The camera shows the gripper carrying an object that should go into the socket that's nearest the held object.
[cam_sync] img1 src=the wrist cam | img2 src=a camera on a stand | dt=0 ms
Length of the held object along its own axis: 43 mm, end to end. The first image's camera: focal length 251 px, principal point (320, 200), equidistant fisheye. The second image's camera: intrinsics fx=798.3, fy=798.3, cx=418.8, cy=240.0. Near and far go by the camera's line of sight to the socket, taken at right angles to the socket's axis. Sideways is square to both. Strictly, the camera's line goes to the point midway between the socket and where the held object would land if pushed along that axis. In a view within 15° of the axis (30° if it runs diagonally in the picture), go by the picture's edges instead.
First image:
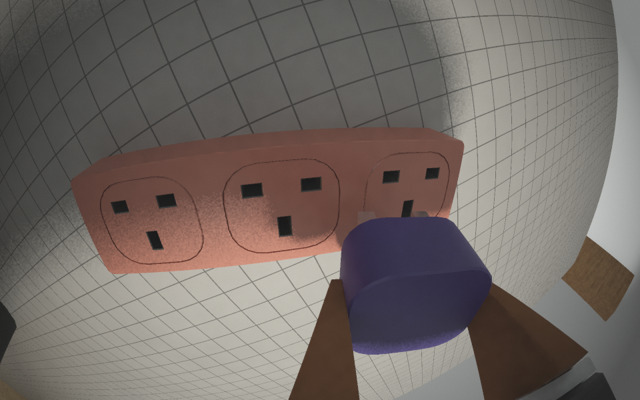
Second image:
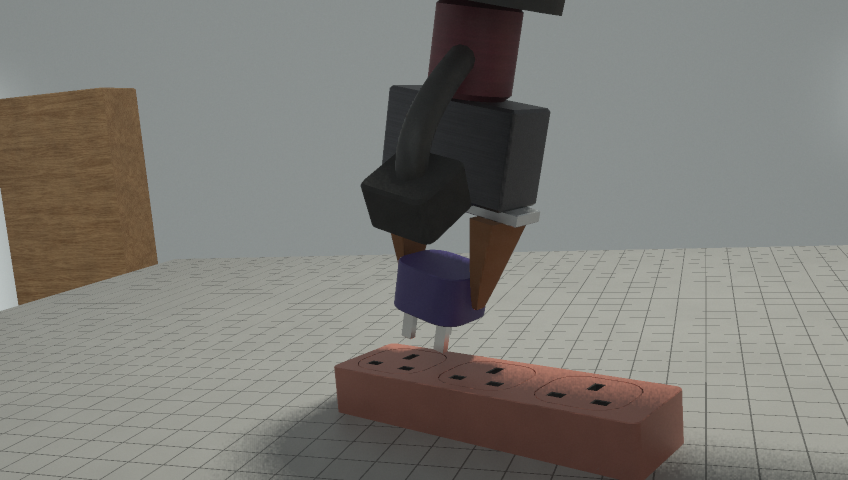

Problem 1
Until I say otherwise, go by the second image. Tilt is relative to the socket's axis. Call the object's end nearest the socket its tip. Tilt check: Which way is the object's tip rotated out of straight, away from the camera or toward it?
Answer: The tip is rotated 9° away from the camera.
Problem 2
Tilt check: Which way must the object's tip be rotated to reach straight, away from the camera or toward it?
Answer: The tip must be rotated 9° toward the camera.
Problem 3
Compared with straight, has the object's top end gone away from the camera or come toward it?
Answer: Toward
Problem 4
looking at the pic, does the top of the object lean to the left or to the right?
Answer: right
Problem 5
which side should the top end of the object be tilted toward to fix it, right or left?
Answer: left
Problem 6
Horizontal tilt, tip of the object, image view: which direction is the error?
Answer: Left
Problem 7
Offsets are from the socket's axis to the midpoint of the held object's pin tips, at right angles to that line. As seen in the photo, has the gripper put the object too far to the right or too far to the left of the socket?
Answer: It has put it too far to the right.
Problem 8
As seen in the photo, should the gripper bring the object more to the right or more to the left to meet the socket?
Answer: It should bring it more to the left.
